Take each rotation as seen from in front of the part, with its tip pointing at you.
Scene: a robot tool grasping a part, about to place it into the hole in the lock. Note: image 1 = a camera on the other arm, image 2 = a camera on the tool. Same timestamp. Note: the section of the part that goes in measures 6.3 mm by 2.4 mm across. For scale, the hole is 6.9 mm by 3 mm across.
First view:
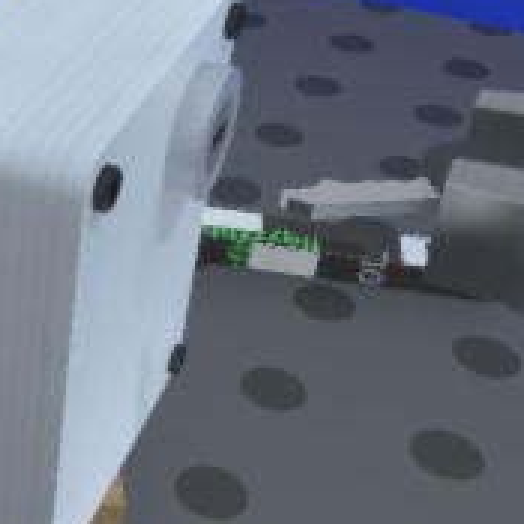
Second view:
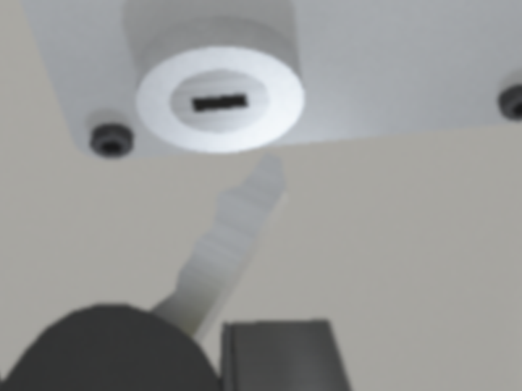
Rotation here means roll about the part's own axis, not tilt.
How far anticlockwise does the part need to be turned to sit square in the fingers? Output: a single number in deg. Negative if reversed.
11
